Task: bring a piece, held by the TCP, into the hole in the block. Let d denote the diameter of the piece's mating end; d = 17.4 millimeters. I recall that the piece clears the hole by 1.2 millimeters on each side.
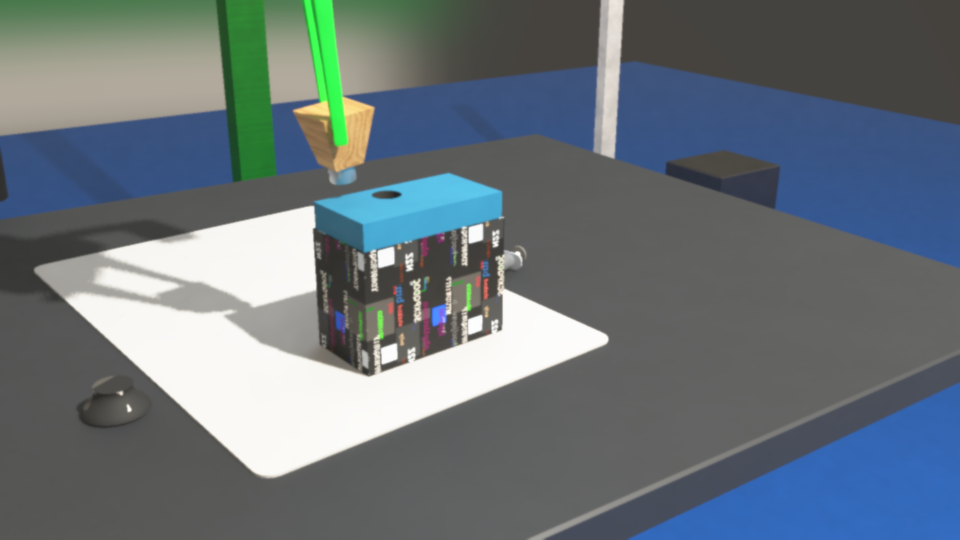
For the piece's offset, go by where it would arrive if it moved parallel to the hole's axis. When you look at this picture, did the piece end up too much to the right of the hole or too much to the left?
left

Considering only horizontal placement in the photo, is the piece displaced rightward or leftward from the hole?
It's displaced leftward.

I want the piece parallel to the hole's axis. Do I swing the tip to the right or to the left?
Left

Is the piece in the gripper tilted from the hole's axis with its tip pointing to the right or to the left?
Right

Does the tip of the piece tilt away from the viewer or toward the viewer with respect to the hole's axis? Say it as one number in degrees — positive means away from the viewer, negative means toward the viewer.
4.7

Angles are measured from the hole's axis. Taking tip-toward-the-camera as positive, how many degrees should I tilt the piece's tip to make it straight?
4.7 degrees

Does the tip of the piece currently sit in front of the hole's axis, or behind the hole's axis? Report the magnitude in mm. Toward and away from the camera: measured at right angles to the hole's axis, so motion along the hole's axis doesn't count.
Unclear from this view: somewhere between 9.0 mm in front and 1.0 mm behind. I'd look again from closer, or from another side.
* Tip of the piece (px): (343,180)
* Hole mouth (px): (386,194)
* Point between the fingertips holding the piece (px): (336,137)
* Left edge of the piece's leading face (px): (330,181)
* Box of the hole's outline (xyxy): [371, 190, 401, 199]
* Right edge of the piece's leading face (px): (356,178)
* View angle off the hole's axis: 73.2 deg
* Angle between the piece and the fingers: 3.8 deg
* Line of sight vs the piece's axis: 69.6 deg
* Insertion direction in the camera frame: [-0.01, 0.93, 0.36]
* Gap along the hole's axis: 11.4 mm
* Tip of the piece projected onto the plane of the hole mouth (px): (344,196)
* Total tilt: 6.7 deg
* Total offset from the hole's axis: 27.8 mm
